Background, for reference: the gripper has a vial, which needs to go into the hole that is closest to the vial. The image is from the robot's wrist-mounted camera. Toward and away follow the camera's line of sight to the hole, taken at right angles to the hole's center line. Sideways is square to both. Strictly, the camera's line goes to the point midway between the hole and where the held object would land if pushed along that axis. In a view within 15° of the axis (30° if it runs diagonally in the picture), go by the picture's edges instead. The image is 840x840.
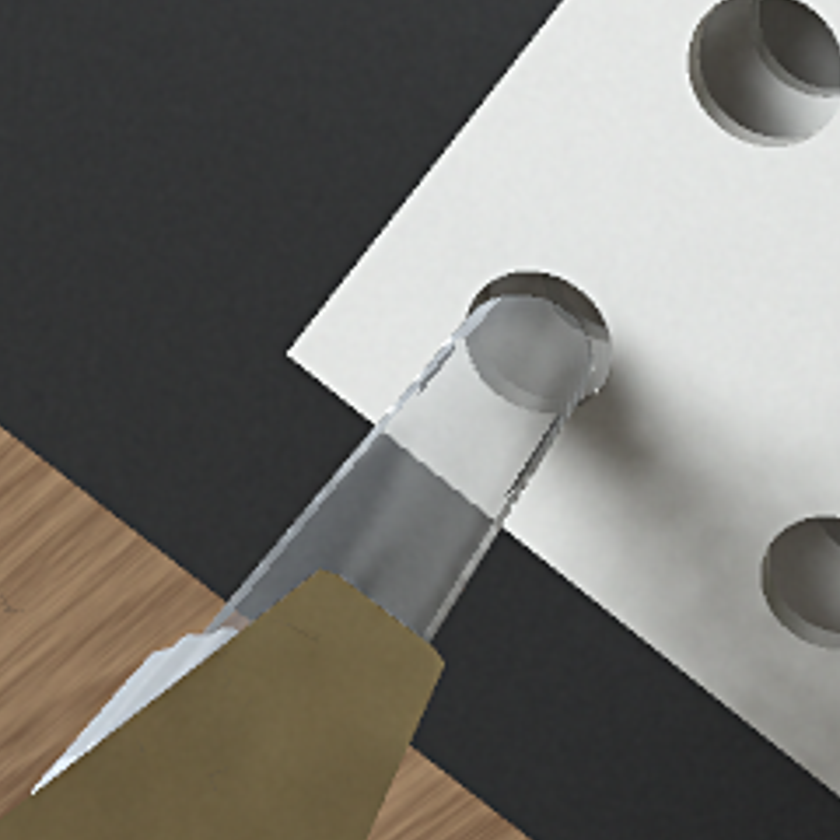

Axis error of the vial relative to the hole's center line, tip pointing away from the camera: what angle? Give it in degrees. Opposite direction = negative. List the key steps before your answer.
If it were straight, the vial would be seen about 34° from end-on
It's seen about 28° from end-on
Its tail end leans 34 - 28 = 6° nearer to the camera, so its tip points further from the camera
Answer: 6
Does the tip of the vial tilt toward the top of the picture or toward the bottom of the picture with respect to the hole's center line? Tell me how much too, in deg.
up, 6°
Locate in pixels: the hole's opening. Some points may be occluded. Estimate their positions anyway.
(538, 342)
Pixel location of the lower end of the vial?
(527, 353)
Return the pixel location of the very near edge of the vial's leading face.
(569, 314)
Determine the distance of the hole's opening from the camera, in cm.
15.4 cm
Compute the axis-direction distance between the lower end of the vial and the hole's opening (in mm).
3.0 mm
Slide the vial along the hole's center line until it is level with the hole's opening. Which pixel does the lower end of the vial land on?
(544, 337)
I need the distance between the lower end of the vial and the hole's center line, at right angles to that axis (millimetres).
0.7 mm
